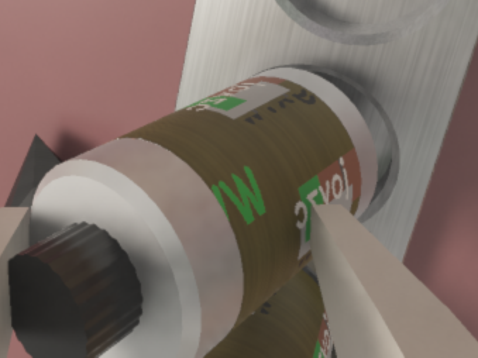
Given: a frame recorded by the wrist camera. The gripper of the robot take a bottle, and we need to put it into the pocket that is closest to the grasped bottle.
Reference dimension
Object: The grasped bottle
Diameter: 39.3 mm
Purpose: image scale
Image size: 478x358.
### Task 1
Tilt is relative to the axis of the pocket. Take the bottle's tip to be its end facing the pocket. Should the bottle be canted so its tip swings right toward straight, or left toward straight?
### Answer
Left

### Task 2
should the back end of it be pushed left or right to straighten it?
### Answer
right

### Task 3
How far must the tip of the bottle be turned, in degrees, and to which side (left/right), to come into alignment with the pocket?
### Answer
19 degrees, left

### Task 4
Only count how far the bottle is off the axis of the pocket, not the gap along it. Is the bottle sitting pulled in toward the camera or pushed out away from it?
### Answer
Pulled in toward the camera, 4.6 mm.

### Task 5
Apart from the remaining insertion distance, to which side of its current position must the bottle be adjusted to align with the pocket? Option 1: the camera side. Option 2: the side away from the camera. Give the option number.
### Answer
2

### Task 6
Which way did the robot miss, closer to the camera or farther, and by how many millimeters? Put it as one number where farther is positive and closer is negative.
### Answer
-4.6 mm
